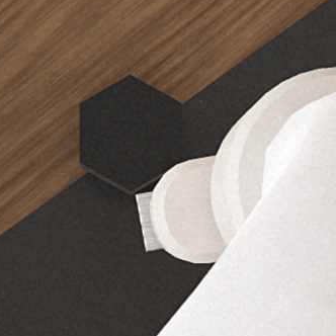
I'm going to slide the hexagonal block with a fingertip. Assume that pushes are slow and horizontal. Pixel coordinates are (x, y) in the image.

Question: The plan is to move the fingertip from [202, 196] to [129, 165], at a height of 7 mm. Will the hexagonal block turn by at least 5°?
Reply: Yes

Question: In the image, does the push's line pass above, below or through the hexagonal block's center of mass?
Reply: Below it

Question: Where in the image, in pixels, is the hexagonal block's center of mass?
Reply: [130, 136]
